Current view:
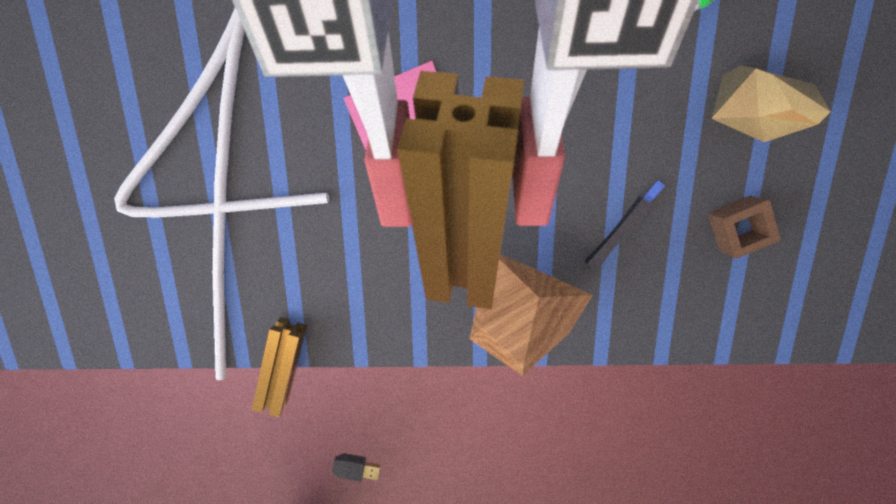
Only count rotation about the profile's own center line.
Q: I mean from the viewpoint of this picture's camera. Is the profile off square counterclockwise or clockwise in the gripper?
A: Clockwise

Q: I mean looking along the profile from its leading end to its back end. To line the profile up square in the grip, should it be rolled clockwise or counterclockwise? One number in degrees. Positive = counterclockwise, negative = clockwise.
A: -9
